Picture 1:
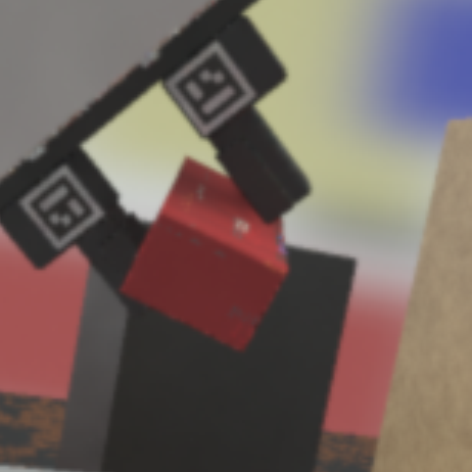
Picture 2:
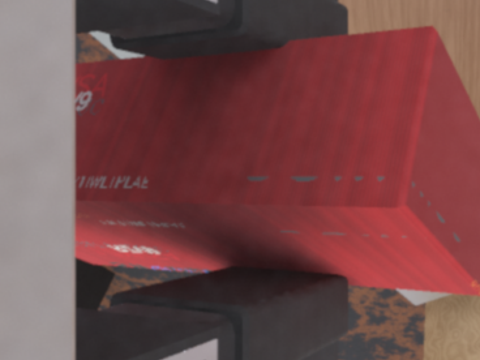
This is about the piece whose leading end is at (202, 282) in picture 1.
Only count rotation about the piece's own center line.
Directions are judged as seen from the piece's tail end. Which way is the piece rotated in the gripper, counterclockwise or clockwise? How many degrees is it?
26° clockwise
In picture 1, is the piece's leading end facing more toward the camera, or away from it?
toward
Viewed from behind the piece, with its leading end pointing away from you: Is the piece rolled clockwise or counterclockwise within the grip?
clockwise
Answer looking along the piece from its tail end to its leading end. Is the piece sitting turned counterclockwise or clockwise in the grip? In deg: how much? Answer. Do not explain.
26° clockwise
